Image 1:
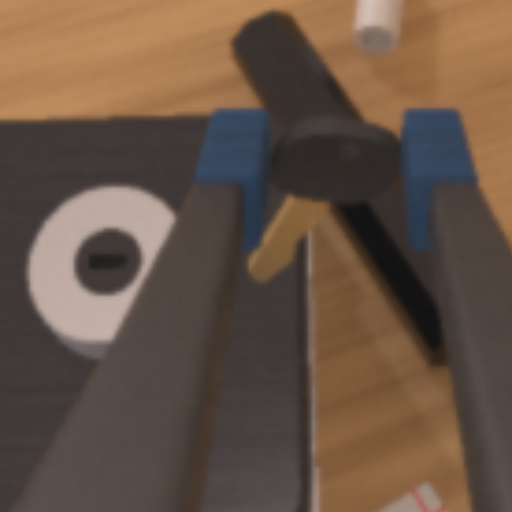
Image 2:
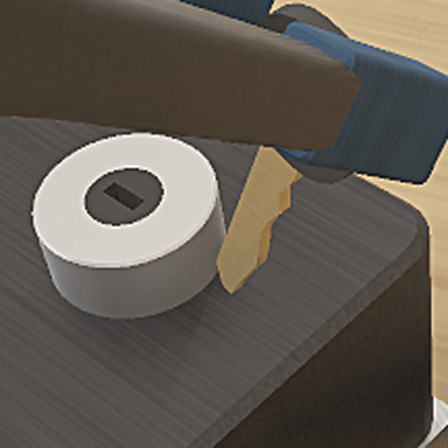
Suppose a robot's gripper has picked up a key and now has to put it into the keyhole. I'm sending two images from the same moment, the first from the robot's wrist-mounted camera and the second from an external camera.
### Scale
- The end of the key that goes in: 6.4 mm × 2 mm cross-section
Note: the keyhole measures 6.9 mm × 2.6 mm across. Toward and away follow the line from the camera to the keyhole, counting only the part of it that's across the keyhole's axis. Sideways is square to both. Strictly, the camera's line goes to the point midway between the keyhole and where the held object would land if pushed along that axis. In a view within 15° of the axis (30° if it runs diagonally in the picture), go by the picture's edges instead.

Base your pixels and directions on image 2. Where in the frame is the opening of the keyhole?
(123, 196)

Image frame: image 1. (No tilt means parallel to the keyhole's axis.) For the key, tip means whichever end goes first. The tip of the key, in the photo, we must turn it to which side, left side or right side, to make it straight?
right

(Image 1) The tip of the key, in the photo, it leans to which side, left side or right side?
left

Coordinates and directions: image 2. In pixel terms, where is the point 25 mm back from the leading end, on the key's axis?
(278, 172)

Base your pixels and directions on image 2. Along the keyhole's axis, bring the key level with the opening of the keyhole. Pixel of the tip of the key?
(233, 296)

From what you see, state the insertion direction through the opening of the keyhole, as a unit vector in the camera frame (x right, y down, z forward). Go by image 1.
[0.00, 0.54, 0.84]

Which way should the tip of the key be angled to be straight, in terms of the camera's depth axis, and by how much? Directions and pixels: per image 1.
Away from the camera, 2°

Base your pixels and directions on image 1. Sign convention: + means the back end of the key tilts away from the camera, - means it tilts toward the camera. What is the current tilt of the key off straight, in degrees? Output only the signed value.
+2

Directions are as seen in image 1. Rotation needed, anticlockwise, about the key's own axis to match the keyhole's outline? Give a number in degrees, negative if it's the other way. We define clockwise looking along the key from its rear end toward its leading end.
2

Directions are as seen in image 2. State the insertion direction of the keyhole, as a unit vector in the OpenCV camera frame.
[0.16, 0.59, 0.79]

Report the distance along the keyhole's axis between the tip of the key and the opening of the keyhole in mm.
2.2 mm

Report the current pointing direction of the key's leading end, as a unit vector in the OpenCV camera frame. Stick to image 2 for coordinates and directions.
[-0.20, 0.47, 0.86]

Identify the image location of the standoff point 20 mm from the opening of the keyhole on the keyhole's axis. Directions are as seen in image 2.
(96, 93)

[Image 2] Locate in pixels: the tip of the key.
(231, 285)

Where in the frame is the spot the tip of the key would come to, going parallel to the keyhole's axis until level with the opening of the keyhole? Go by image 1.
(261, 280)

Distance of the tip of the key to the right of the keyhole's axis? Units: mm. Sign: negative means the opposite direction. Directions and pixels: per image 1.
24.5

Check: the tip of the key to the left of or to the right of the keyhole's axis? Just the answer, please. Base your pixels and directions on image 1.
Right

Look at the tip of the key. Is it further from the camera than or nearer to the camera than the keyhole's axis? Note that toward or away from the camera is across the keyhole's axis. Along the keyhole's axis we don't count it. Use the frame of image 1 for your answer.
Nearer

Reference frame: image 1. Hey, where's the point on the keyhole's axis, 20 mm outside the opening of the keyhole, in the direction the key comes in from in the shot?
(88, 222)

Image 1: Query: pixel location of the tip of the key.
(261, 276)

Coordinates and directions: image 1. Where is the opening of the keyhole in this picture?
(108, 261)

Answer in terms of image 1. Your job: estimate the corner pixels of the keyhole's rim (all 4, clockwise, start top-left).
(89, 255), (127, 253), (126, 267), (88, 269)

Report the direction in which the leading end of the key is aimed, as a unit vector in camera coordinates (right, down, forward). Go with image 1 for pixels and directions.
[-0.34, 0.64, 0.69]

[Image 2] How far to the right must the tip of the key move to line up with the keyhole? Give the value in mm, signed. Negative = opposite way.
-12.5

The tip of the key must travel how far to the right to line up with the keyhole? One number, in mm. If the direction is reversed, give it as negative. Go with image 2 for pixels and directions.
-12.5
